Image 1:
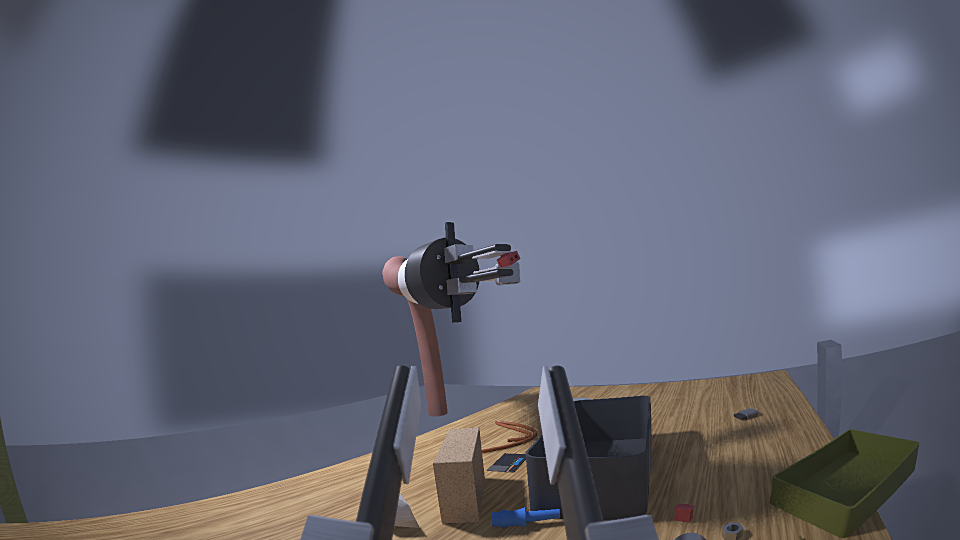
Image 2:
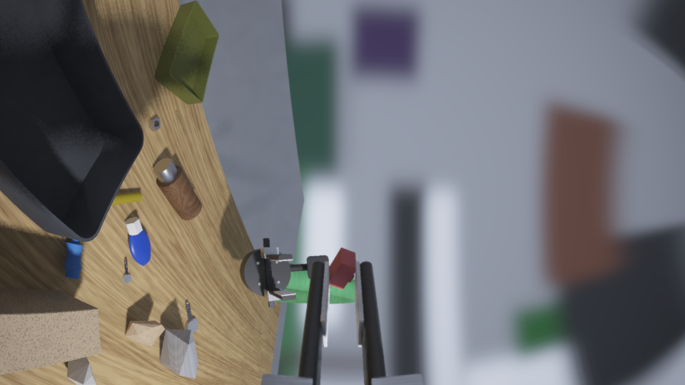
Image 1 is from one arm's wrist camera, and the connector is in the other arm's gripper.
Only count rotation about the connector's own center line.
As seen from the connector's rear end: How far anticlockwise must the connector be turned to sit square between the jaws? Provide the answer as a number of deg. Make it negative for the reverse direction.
+26
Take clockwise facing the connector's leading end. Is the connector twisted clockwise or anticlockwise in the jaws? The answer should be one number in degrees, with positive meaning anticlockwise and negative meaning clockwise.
+26
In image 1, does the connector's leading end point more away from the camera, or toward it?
Toward
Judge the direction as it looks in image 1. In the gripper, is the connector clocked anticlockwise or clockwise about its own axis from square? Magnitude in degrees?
26 degrees anticlockwise
